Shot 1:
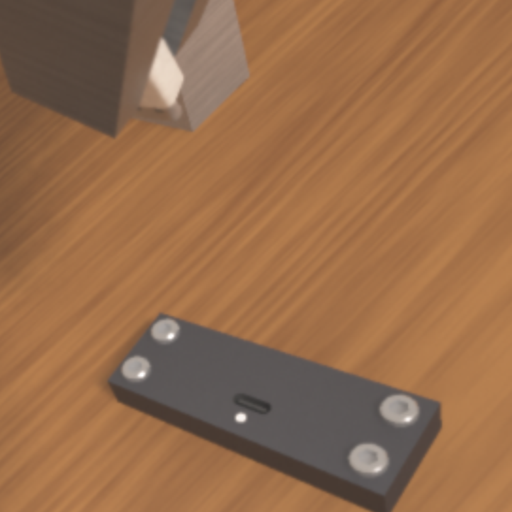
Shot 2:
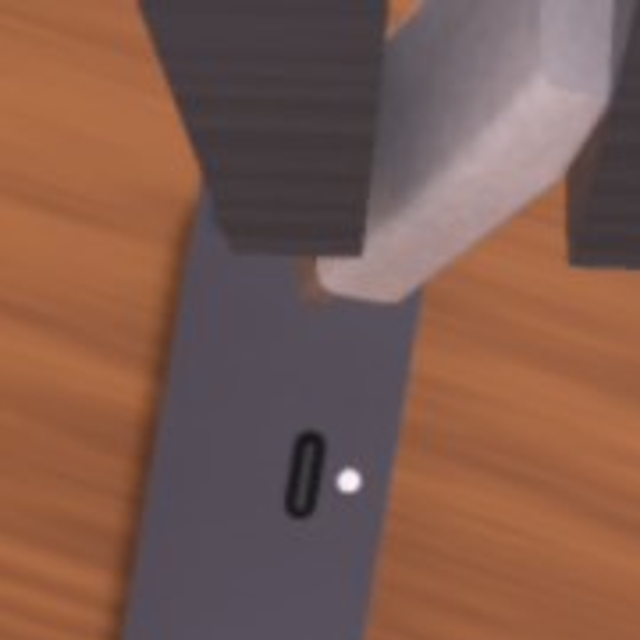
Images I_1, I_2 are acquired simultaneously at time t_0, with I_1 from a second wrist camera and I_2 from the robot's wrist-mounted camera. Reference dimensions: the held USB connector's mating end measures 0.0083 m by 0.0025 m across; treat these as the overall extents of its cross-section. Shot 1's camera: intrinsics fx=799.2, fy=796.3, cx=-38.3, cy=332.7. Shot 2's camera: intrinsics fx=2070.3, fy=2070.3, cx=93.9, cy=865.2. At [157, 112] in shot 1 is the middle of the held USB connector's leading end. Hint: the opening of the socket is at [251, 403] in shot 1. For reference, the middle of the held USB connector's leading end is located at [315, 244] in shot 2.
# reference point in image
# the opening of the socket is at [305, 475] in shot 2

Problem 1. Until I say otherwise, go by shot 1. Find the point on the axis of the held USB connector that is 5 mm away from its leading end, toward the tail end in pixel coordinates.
[147, 96]

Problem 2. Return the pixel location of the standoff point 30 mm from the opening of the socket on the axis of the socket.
[224, 316]

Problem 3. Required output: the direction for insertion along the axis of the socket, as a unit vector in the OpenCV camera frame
[0.42, 0.63, 0.65]

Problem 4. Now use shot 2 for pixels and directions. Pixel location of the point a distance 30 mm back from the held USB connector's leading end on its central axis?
[560, 22]

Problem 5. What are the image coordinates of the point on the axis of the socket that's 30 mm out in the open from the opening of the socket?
[309, 409]

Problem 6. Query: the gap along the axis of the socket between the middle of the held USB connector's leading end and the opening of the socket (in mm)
80 mm

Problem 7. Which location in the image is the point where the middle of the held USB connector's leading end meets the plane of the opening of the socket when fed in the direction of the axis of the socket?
[301, 481]

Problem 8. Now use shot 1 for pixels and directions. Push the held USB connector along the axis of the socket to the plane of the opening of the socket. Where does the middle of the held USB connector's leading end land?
[249, 401]

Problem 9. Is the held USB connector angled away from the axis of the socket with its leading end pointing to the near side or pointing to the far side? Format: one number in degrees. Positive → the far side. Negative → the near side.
+21

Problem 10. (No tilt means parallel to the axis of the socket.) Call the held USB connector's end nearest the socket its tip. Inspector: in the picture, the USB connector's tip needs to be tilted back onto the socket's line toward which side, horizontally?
Left

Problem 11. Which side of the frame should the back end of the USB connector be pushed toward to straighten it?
Right

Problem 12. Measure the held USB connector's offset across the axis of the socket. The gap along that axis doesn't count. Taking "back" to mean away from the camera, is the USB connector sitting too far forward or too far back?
too far back

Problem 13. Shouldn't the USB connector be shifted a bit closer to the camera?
Yes

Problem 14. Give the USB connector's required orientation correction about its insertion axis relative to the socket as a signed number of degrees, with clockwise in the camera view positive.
6°

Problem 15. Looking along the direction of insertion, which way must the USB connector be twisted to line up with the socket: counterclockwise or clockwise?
clockwise

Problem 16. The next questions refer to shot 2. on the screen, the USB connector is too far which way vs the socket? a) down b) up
a

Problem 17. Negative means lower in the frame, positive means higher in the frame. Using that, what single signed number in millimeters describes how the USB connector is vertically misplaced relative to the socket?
-1 mm
